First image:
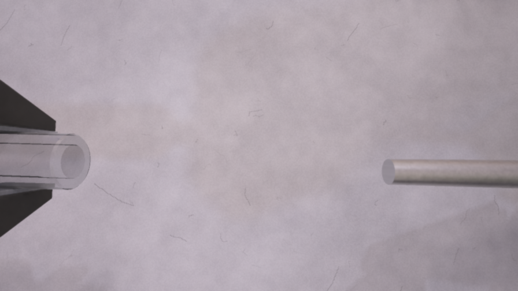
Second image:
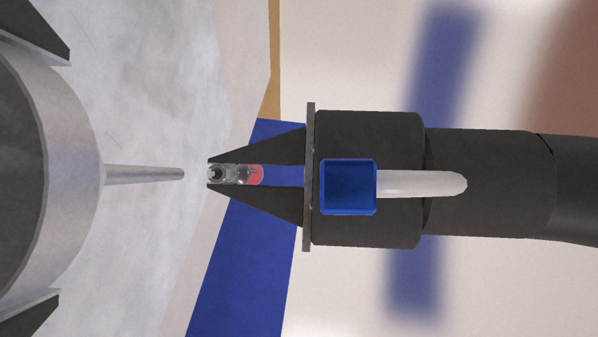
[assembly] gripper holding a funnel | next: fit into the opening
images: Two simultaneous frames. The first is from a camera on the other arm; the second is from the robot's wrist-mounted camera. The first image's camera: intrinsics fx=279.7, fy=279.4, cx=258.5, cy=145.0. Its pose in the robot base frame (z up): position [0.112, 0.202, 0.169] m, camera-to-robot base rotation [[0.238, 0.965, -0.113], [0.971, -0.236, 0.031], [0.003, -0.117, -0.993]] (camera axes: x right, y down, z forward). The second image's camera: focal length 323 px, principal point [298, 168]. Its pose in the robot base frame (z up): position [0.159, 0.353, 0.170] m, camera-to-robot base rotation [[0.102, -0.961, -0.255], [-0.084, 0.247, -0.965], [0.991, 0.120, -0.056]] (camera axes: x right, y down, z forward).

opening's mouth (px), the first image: [73, 161]
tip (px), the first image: [388, 171]
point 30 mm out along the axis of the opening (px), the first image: [210, 165]
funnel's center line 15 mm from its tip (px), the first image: [459, 173]
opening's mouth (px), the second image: [216, 173]
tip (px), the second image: [178, 174]
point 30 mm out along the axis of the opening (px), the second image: [201, 173]
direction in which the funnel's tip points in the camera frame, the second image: [0.11, 0.01, 0.99]
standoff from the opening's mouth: 66.4 mm
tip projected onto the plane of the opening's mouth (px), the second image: [219, 173]
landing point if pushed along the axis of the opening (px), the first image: [66, 162]
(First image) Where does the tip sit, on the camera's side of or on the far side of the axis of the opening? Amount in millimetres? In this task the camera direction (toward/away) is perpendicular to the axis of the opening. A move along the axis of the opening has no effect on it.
2.1 mm to the camera's side
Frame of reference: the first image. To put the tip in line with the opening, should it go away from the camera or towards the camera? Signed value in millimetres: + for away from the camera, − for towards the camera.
+2.1
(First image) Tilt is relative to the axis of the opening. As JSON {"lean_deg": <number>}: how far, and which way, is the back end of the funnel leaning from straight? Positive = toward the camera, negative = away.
{"lean_deg": -5.8}
